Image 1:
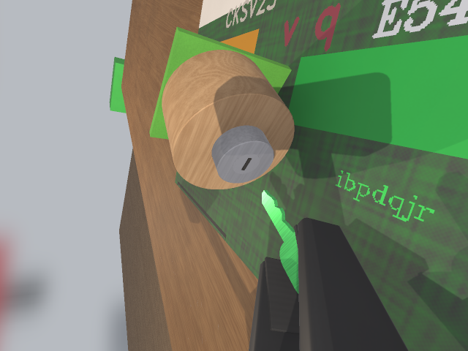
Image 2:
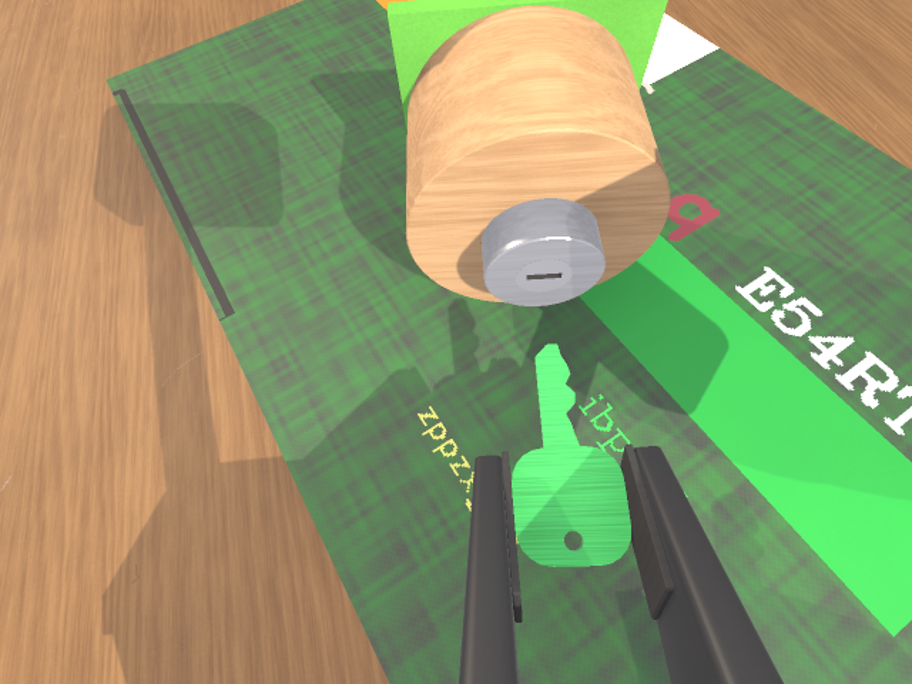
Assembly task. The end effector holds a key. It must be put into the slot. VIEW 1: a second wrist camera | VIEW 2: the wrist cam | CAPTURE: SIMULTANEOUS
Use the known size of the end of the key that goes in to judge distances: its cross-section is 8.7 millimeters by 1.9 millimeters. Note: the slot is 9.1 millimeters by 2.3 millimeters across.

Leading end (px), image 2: x=551, y=345
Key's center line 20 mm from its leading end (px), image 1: x=285, y=227
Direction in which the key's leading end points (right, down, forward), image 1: [-0.39, -0.75, 0.54]
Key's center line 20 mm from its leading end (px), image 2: x=560, y=426
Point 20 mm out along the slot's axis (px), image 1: x=260, y=194
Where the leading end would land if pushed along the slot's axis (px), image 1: x=251, y=164
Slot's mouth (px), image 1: x=246, y=164

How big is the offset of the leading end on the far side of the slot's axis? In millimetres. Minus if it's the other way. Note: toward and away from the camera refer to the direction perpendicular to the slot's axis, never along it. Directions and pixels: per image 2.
3

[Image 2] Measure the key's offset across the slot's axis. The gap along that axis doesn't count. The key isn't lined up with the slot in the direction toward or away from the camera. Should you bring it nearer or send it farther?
Nearer
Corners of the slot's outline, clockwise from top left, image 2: x=526, y=274, x=562, y=272, x=561, y=277, x=526, y=279
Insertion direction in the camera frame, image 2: [-0.03, -0.89, 0.46]
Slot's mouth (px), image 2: x=544, y=276
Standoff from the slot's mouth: 18 mm
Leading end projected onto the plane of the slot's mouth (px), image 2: x=542, y=283
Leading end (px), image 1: x=264, y=191

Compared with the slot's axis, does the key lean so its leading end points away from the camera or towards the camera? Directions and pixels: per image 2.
Towards

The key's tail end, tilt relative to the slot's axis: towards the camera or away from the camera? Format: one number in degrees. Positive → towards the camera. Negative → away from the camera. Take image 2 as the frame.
-7

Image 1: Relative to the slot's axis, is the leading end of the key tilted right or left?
Left
